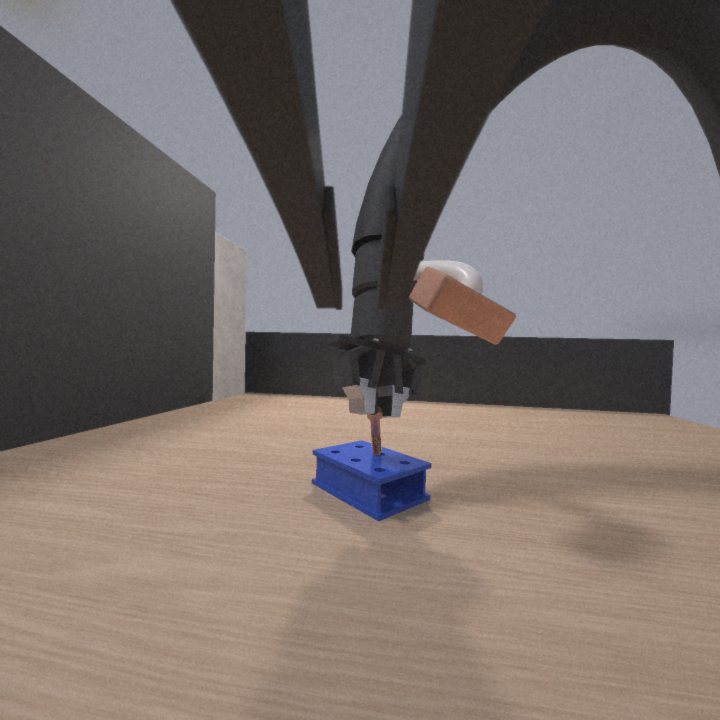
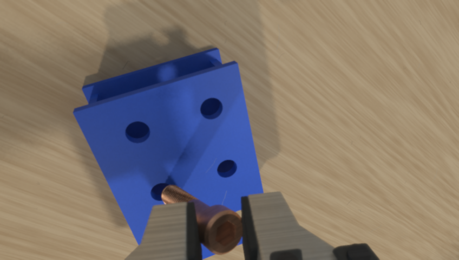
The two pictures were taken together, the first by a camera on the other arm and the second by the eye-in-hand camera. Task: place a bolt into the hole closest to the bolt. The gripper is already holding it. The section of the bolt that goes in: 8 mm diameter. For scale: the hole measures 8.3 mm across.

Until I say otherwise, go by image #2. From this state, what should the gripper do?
Tilt the bolt's tail end 16° to the left and 17° further from the camera, pivoting on its tip. Move the bolt 3.2 mm to the left and 0.9 mm nearer to the camera. Then push it straight in.
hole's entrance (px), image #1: [380, 454]
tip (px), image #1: [376, 452]
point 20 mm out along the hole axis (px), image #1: [381, 430]
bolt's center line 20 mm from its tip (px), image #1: [375, 432]
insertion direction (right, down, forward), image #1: [-0.03, 1.00, 0.03]
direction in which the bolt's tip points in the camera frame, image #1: [0.06, 0.91, 0.41]
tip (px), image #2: [170, 194]
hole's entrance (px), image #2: [161, 192]
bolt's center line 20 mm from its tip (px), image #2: [192, 209]
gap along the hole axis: 1.6 mm
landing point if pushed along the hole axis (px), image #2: [170, 192]
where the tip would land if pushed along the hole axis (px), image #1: [376, 454]

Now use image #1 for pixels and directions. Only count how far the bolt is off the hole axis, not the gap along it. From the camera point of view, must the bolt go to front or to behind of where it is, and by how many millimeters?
To behind, 1.1 mm
